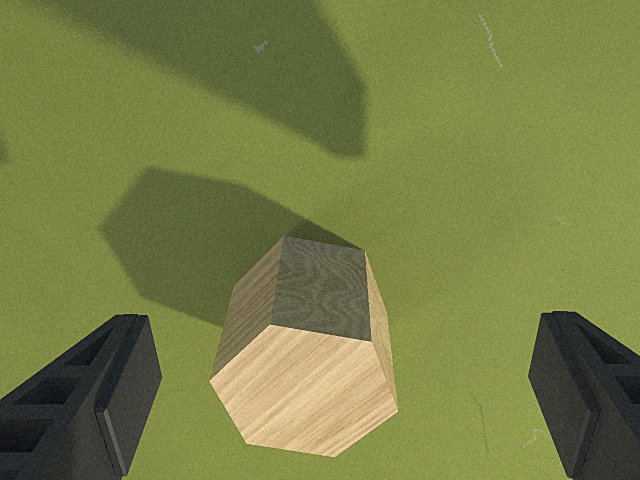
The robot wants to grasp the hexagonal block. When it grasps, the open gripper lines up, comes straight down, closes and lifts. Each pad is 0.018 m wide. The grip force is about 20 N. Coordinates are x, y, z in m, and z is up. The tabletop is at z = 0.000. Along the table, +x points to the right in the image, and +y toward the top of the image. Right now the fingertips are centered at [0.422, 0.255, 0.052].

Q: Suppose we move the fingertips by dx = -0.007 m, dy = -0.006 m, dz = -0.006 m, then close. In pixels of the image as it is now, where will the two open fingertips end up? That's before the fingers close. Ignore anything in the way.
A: [134, 348] and [488, 346]

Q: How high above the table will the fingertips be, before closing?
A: 0.046 m

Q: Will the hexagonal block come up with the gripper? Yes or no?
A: No

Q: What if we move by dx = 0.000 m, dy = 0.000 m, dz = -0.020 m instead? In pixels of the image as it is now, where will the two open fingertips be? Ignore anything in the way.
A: [178, 290] and [509, 287]

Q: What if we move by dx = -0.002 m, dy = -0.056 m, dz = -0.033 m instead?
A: [203, 411] and [461, 411]
